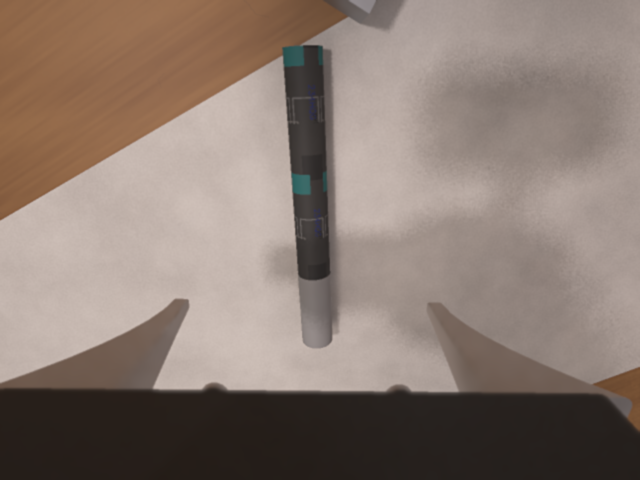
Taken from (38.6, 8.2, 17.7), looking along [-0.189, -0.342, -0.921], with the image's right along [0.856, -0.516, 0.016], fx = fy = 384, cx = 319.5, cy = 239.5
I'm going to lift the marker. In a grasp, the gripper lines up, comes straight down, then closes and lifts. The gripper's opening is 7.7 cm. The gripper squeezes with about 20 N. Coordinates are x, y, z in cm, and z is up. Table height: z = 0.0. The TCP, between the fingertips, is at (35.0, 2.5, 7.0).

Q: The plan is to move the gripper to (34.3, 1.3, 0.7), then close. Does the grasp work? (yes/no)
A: yes
